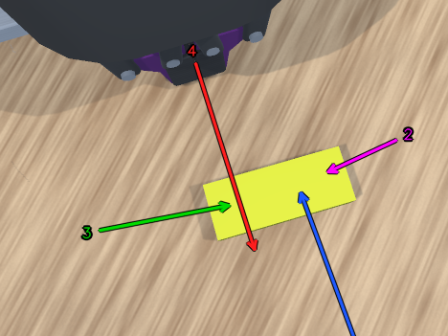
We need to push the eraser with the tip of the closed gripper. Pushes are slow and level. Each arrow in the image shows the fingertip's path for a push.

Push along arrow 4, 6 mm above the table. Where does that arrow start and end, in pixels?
From [195, 63] to [254, 249]

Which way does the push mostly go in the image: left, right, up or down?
down

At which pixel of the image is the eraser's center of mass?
[278, 194]

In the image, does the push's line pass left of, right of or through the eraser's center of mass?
Left of it

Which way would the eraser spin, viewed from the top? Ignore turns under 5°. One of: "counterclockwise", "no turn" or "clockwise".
counterclockwise
